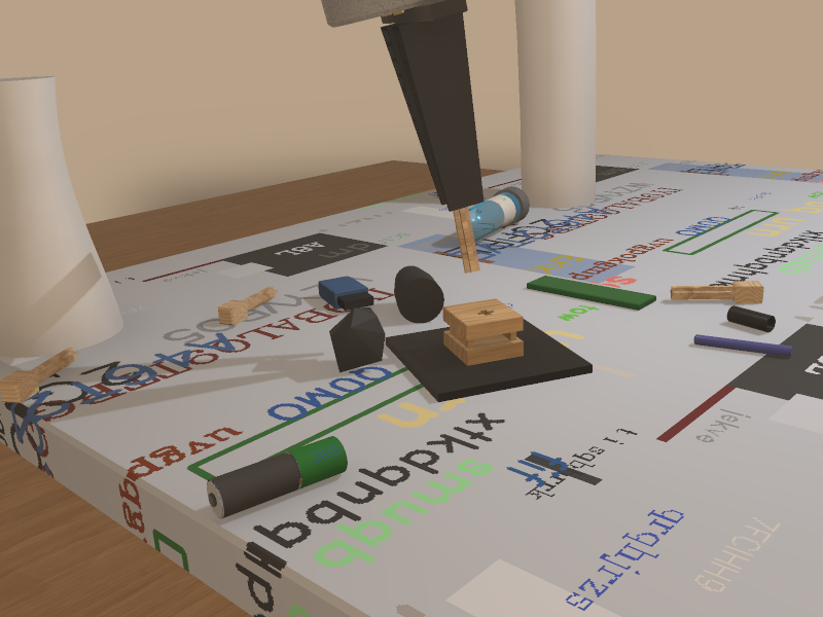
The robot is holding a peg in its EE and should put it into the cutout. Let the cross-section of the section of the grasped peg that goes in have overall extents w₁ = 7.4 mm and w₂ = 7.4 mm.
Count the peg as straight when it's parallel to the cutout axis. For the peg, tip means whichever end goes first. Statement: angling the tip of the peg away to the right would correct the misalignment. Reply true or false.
false
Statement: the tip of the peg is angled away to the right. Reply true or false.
true
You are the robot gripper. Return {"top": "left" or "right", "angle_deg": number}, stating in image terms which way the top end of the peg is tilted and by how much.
{"top": "left", "angle_deg": 9.4}
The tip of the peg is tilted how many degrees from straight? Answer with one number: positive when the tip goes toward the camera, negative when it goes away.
+14.3°
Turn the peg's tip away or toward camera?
away
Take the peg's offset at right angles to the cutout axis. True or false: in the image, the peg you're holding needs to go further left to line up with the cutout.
False
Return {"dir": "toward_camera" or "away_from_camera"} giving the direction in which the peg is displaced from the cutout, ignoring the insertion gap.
{"dir": "away_from_camera"}
